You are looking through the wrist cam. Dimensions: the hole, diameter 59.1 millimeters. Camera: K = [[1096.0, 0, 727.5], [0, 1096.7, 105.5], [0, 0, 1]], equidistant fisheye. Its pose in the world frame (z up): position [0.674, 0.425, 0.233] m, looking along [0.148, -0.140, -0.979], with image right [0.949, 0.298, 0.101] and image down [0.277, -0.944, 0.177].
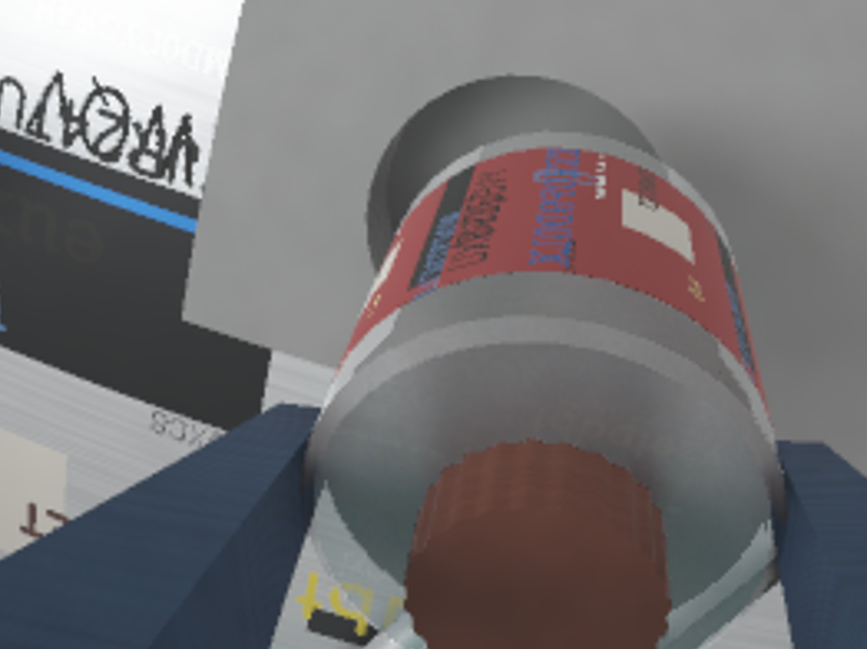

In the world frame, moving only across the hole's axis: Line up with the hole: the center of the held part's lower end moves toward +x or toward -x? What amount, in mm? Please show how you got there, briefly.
Move to the right ≈ -9.2 mm, along [1.00, 0.07, 0.00]
Move further from the camera ≈ -1.4 mm, along [0.07, -1.00, 0.00]
x: -9.2 × 1.0 + -1.4 × 0.07 = -9.3 mm
=> -x, 9.3 mm
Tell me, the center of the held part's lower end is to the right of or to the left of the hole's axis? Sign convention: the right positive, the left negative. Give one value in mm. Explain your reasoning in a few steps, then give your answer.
Leading end at (562, 292), hole at (520, 232)
Gap along the axis ≈ 23.5 mm
Pushed straight in, it lands at (567, 249)
Its miss has a component of 49.5 px to the right
Scale that way ≈ 5.35 px/mm
Offset = 49.5 / 5.35 = 9.3 mm
=> +9.3
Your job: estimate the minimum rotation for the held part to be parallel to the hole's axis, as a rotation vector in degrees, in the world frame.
[-7, -2, 0]
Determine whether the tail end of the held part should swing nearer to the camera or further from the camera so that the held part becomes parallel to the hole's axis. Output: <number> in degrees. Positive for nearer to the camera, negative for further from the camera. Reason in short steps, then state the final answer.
Leading end at (562, 292)
50 mm back along its center line: (546, 473)
If it were straight, that would be at (545, 428)
The difference has a component of 45.3 px further from the camera
At about 6.93 px/mm, that's 45.3 / 6.93 = 6.5 mm
Its tail end leans asin(6.5 / 50) = 7° that way, so its leading end points nearer to the camera
=> +7
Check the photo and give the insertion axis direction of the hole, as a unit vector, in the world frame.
[0.00, 0.00, -1.00]
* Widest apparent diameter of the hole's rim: 314 px
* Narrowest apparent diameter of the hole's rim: 298 px
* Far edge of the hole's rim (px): (493, 373)
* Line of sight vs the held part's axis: 28°
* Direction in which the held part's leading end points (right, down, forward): [-0.09, -0.31, 0.95]
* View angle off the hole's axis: 17°
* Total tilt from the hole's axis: 8°
